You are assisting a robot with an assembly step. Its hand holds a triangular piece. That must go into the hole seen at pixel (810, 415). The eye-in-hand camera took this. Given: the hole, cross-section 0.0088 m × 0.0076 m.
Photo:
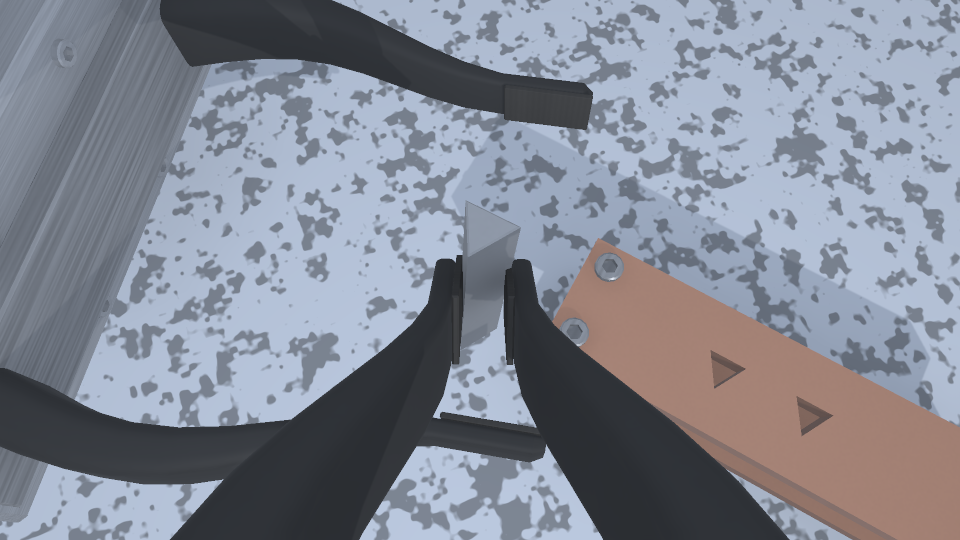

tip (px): [472, 329]
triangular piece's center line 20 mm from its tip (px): [476, 295]
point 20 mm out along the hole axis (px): [857, 408]
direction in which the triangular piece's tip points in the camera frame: [-0.04, 0.36, 0.93]
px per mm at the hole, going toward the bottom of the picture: 4.6
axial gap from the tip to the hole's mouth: 27.3 mm
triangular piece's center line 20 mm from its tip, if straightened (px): [470, 306]
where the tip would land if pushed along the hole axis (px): [474, 352]
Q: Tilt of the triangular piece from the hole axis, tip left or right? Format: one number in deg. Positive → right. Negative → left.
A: -3
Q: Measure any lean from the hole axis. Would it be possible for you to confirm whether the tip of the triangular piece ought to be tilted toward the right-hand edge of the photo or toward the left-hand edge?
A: It ought to be tilted toward the right-hand edge.
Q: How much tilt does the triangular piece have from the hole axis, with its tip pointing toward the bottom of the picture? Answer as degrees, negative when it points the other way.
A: 5
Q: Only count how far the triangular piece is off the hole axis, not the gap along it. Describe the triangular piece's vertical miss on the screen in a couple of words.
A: Too far up
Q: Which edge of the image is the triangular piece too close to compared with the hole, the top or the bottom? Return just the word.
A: top
